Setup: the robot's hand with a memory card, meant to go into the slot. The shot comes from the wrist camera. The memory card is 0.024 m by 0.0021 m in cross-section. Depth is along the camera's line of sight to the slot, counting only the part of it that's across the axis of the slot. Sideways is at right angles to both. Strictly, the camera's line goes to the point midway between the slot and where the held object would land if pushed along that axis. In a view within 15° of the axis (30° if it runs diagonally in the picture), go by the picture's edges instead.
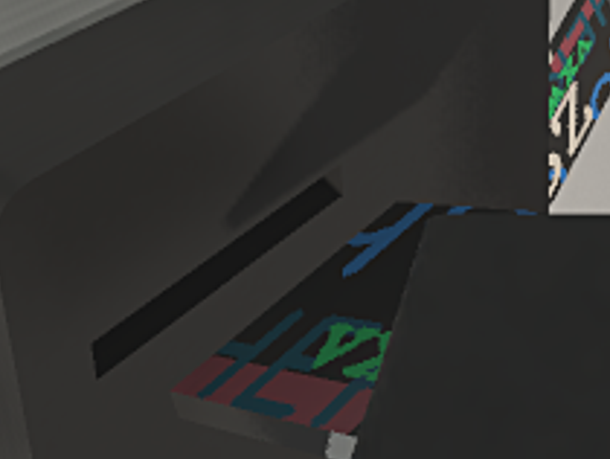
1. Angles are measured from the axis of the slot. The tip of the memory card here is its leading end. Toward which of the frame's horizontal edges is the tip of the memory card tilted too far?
Toward the bottom edge
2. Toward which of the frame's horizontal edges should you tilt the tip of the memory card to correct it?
Toward the top edge
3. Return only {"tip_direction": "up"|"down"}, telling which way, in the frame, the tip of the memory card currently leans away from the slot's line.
{"tip_direction": "down"}
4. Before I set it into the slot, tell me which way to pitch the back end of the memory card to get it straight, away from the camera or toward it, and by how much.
Away from the camera by 15°
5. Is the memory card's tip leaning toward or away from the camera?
It's leaning away from the camera.
